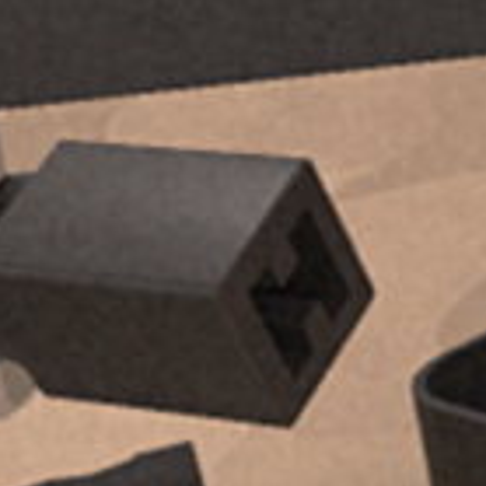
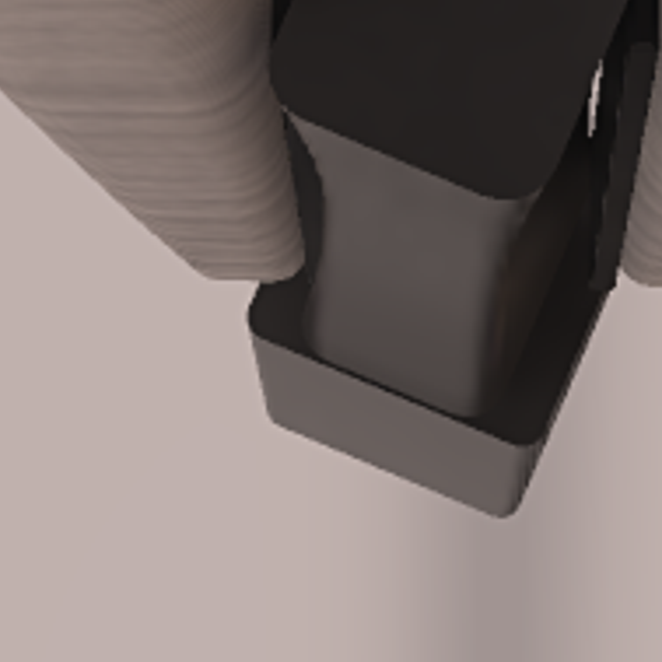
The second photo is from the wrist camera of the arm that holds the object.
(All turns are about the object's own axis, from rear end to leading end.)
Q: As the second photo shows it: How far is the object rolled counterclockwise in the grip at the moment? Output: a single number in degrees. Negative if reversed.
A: -22
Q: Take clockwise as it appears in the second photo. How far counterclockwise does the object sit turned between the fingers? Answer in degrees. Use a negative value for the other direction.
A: -22
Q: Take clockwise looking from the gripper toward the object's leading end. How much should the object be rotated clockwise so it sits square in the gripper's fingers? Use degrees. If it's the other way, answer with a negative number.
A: -22
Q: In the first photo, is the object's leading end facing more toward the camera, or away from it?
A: toward
